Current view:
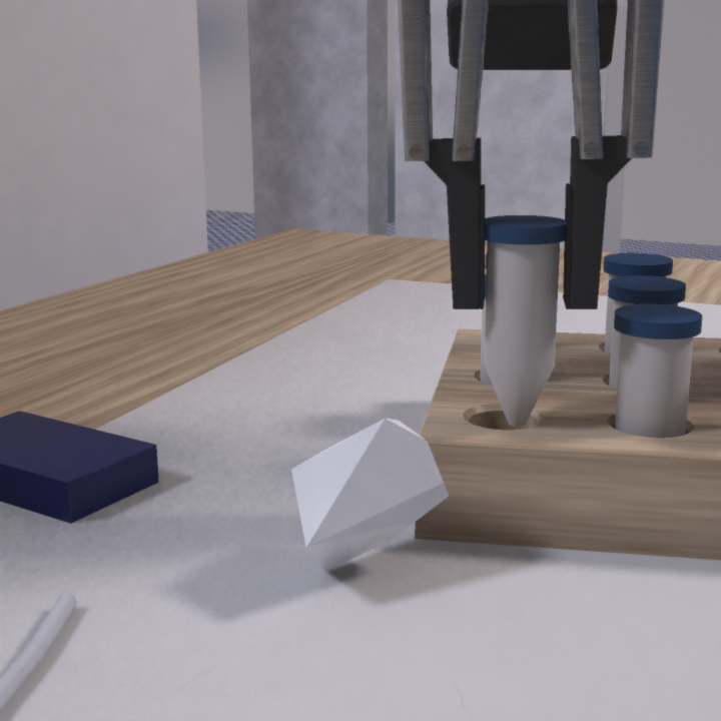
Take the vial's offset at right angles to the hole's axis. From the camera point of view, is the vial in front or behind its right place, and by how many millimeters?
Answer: In front, 7.7 mm

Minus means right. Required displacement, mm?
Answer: 4.7 mm
